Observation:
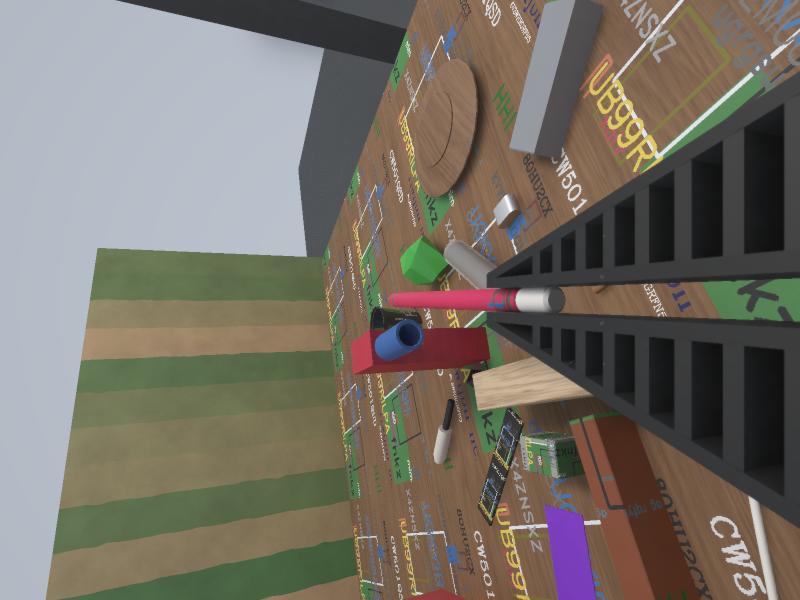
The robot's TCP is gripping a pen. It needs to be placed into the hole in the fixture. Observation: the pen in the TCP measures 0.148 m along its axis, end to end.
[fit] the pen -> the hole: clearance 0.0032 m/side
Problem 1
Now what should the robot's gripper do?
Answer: Swing the pen's back end 17° up in the image, pivoting on its leading end. Move the pen 19 mm right and 18 mm down in the image. Then guide it straight in.
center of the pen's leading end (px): (386, 299)
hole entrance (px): (410, 334)
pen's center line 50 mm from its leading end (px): (419, 299)
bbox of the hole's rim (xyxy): [399, 323, 420, 345]
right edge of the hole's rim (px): (420, 335)
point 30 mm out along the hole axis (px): (430, 323)
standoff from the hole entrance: 9 mm
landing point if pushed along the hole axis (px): (381, 304)
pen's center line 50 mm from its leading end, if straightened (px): (420, 271)
